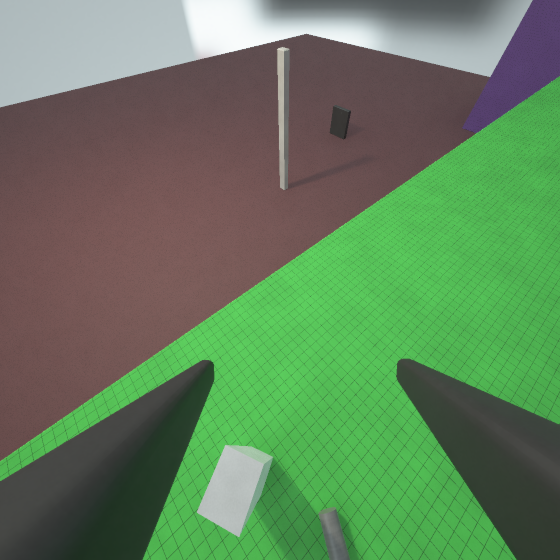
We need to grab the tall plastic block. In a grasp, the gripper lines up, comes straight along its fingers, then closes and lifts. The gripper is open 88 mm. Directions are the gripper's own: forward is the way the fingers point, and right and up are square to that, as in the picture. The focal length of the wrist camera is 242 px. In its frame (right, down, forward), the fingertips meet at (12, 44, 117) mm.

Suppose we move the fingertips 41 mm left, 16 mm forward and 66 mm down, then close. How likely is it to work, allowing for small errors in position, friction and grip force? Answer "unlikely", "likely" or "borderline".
likely

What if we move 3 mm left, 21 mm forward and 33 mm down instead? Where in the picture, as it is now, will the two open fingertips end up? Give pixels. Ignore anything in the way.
(222, 402) and (371, 401)
